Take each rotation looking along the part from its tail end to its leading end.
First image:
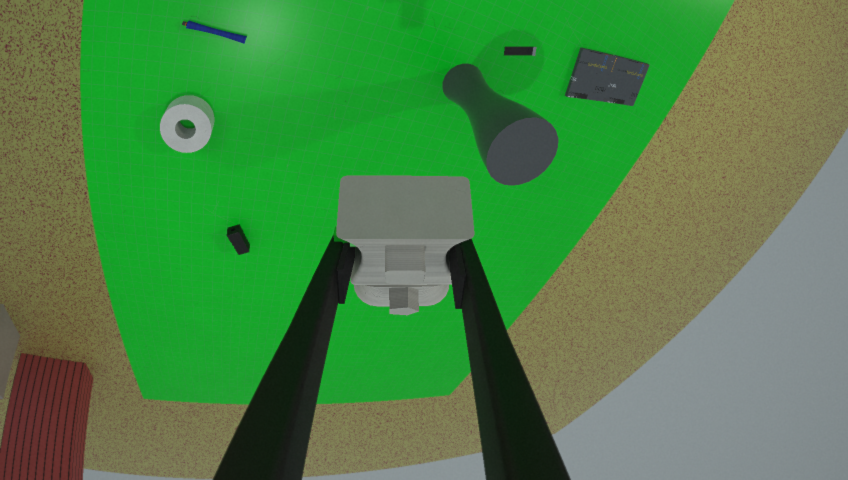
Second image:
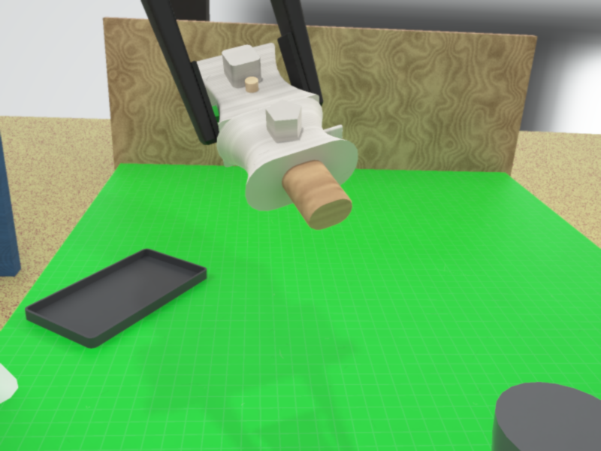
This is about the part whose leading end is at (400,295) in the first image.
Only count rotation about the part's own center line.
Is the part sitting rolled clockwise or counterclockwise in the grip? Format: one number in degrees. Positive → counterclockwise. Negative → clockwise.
3
